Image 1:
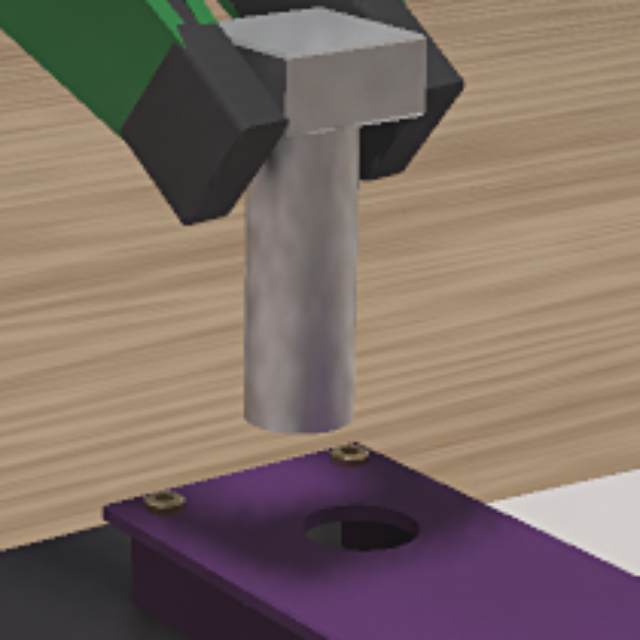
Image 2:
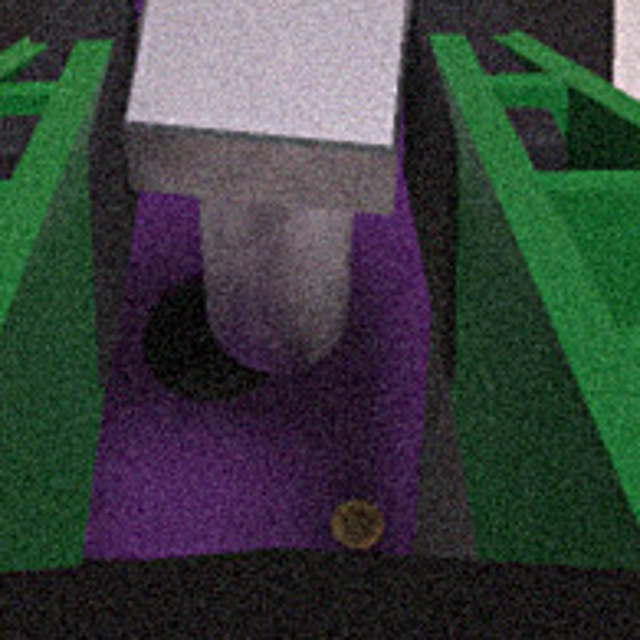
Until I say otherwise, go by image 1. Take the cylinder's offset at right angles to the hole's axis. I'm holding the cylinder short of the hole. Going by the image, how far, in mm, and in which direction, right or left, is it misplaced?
7.6 mm, left
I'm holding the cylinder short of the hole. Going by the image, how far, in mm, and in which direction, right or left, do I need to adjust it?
7.6 mm, right
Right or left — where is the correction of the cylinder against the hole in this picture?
Right
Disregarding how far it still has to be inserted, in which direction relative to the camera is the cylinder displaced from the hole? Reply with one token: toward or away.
toward
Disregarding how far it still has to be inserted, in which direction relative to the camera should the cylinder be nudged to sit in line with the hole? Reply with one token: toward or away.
away
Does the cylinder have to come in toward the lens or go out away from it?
out
